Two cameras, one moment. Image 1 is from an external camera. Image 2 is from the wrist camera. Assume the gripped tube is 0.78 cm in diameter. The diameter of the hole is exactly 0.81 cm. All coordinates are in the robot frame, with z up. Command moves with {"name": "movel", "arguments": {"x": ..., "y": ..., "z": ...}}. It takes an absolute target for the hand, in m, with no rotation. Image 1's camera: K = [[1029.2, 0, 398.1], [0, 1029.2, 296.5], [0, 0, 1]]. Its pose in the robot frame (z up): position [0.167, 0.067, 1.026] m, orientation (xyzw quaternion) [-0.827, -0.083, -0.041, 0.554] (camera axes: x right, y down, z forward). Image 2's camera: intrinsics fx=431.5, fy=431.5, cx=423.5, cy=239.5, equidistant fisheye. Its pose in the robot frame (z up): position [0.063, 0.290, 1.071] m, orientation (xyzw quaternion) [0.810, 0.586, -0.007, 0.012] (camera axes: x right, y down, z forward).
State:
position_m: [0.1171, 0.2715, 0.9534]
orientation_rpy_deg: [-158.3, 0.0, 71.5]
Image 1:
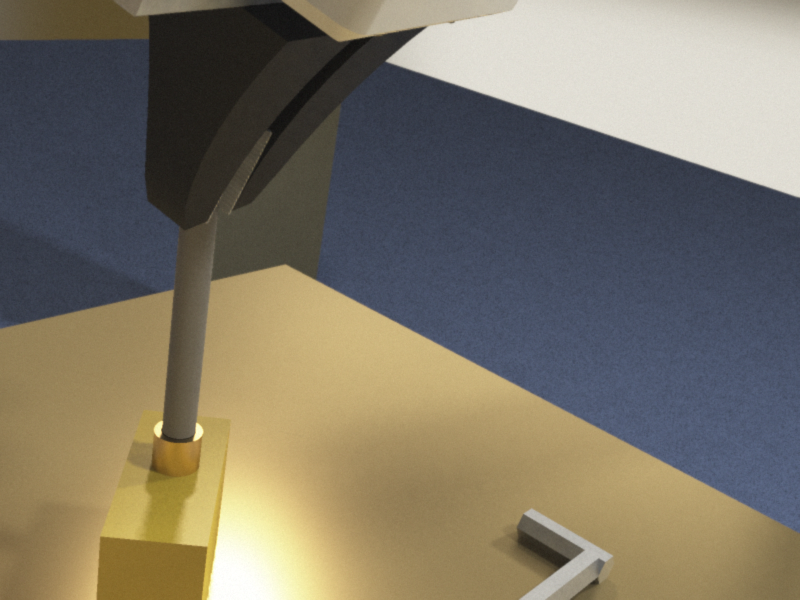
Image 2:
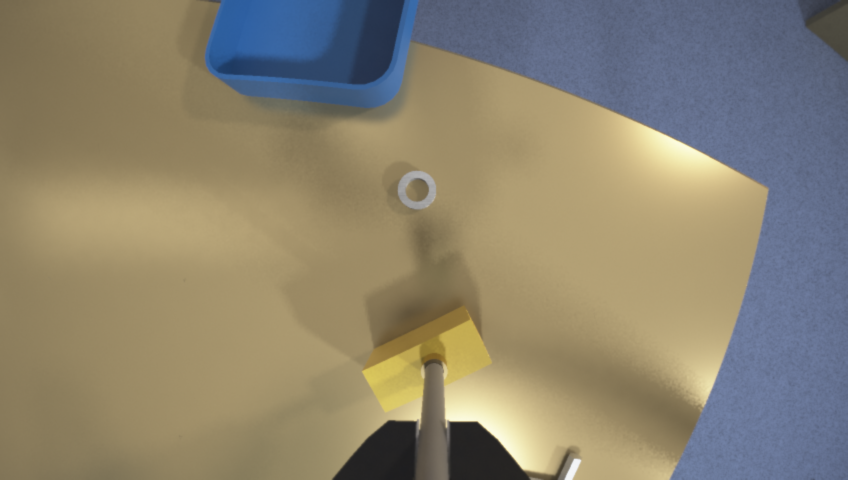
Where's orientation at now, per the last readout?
[-158.3, 0.0, 71.5]
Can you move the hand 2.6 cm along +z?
{"name": "movel", "arguments": {"x": 0.1171, "y": 0.2715, "z": 0.9794}}
